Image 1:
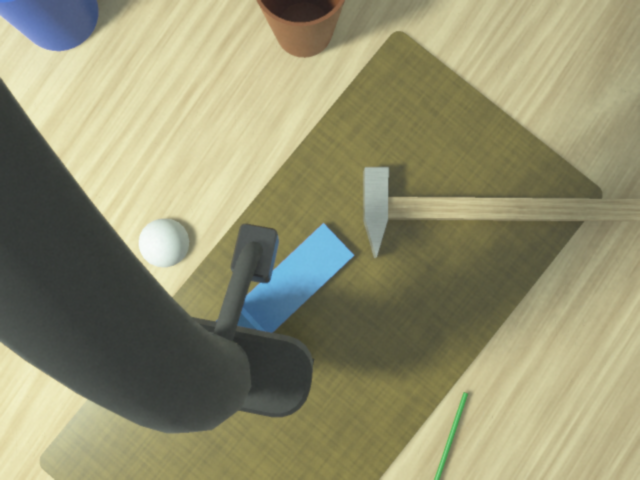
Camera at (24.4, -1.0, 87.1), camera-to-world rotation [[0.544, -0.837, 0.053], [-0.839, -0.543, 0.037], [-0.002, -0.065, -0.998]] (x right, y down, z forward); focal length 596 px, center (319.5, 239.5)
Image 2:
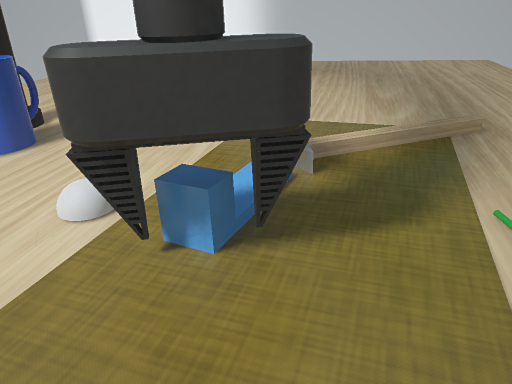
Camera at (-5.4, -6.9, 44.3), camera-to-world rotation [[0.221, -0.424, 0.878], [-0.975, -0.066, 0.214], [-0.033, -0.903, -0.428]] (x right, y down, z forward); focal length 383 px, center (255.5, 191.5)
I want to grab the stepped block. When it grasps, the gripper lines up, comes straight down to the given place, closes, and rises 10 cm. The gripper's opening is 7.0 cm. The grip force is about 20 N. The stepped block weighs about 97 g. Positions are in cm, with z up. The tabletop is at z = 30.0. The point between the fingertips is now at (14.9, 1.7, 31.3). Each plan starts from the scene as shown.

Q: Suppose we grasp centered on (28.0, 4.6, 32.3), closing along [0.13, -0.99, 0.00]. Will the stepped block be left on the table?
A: Yes.

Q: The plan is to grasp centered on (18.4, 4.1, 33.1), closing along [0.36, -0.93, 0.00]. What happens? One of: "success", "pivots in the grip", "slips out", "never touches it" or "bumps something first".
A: slips out

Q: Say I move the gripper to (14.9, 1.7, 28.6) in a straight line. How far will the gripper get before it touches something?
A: About 1.5 cm

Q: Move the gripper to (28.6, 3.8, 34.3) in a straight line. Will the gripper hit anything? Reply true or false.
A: false

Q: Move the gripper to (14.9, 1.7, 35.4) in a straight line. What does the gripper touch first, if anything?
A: Nothing
